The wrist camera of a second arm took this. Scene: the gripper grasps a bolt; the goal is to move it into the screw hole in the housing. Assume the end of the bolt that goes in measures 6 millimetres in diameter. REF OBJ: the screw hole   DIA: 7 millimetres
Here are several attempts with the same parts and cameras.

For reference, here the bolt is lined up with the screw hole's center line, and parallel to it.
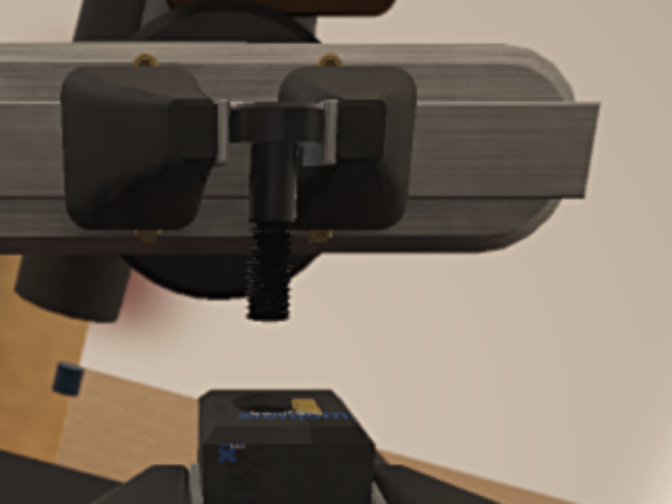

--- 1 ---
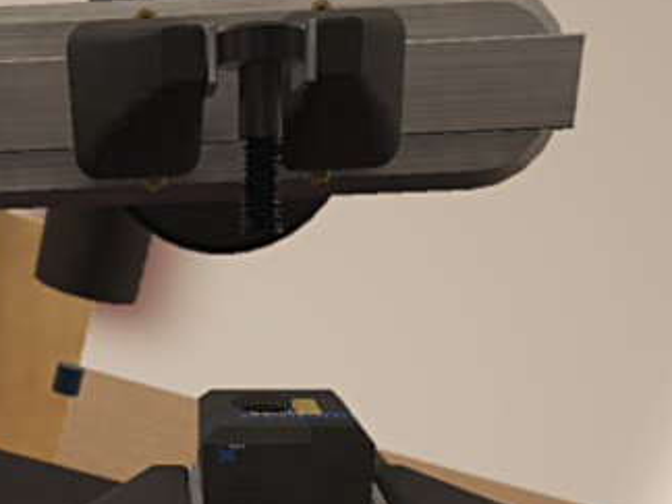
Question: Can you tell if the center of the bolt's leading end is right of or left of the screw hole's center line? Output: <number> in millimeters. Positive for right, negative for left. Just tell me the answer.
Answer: -1.3

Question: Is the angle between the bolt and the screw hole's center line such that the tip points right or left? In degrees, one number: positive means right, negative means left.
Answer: 2

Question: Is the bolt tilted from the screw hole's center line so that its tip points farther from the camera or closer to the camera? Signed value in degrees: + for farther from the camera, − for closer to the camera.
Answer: 0
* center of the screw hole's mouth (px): [264, 403]
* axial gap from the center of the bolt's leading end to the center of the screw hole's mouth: 21.5 mm

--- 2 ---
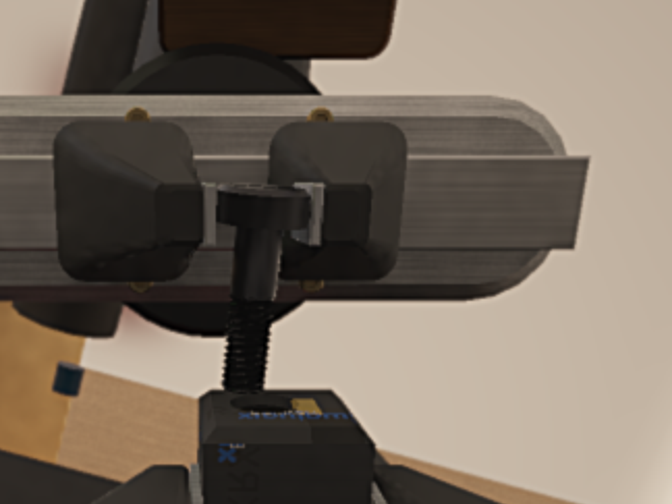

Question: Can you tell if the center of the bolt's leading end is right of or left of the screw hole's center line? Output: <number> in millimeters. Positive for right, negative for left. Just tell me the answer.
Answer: -3.0

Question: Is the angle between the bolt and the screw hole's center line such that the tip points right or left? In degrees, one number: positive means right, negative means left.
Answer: -4

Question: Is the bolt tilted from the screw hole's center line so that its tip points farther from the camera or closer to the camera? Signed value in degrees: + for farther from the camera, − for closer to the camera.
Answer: 4
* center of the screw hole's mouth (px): [264, 403]
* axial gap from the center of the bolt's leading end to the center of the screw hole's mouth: 2.4 mm

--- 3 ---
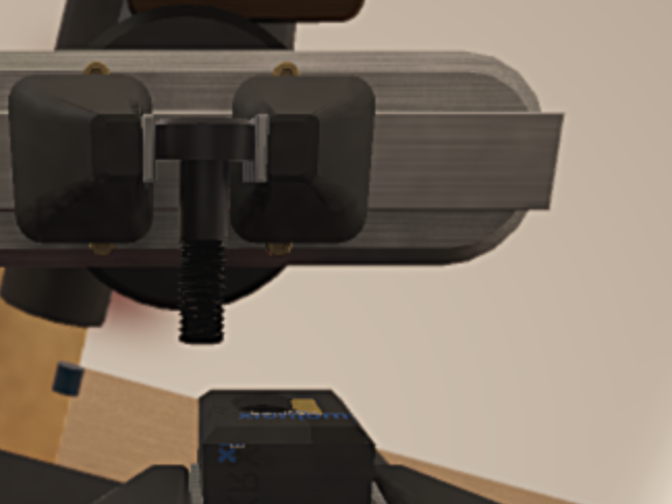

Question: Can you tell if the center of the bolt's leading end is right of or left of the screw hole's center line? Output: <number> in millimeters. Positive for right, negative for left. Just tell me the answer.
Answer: -8.3

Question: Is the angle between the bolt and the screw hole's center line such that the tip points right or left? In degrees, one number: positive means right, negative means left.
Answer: 0

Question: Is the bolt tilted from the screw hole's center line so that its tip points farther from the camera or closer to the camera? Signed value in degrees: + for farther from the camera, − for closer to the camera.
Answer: 0
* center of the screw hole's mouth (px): [264, 403]
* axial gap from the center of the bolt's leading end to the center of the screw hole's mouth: 9.4 mm

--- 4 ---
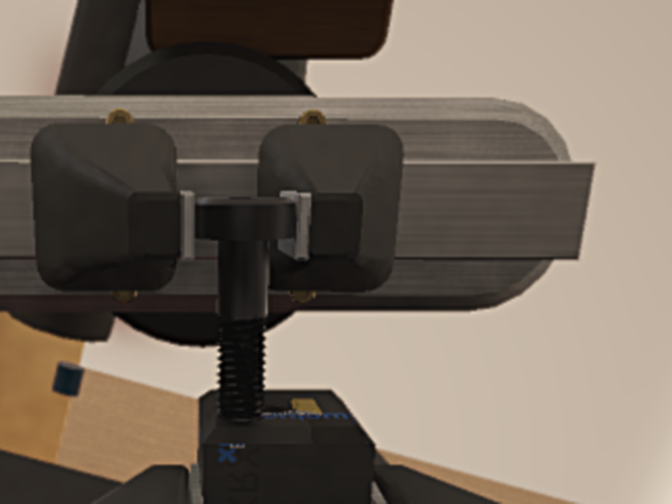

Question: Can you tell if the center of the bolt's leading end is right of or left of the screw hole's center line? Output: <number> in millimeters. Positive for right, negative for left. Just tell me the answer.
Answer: -3.0

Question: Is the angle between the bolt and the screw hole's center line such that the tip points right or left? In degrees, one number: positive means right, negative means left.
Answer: 1

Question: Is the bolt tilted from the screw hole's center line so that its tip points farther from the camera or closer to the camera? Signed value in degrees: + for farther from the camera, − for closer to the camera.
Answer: 0
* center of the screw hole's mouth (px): [264, 403]
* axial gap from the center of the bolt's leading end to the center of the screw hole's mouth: 1.2 mm

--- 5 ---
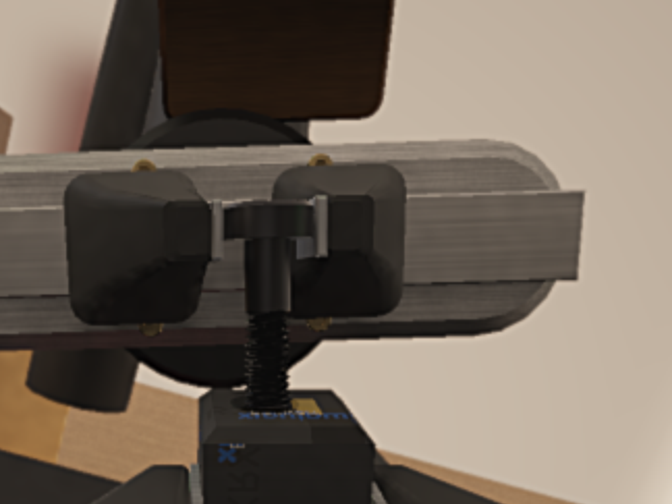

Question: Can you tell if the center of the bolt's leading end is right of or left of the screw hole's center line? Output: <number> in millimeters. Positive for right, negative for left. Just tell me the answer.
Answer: 0.5

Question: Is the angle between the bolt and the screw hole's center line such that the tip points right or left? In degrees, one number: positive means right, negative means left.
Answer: 3

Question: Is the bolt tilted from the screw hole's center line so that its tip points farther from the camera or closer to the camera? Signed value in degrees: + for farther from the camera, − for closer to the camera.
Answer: -6
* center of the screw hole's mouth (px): [264, 403]
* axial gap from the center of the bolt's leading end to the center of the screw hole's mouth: 0.5 mm

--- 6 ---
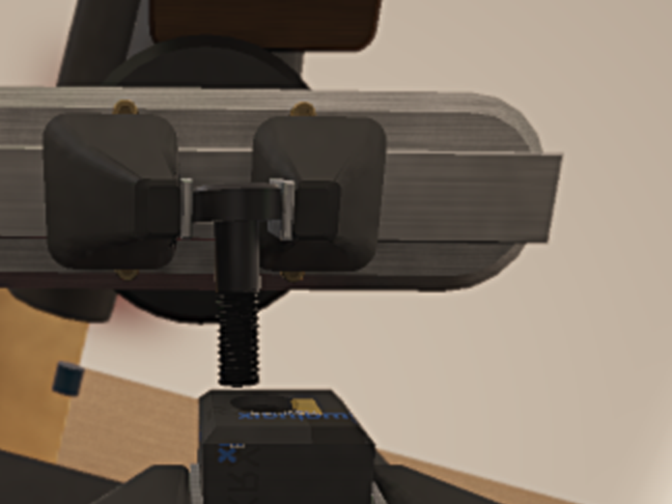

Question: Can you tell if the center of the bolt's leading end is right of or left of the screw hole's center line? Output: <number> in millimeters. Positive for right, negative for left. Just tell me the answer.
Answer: -3.5

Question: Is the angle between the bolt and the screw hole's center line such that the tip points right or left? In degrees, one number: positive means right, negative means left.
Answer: 2

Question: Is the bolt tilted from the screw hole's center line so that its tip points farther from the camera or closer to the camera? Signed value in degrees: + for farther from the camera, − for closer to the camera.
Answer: -4
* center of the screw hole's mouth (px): [264, 403]
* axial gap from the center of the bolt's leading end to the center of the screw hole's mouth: 2.4 mm

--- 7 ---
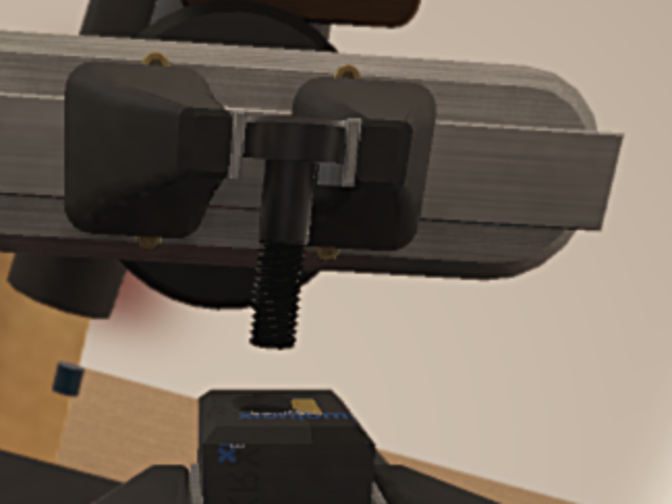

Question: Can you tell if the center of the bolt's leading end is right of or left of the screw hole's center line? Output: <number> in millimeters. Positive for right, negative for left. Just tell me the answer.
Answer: 0.7

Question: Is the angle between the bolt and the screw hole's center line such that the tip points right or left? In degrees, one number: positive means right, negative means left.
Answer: -3

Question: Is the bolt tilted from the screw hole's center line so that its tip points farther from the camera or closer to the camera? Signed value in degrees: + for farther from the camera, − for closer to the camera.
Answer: 0
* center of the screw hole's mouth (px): [264, 403]
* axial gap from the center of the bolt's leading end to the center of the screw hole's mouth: 9.3 mm
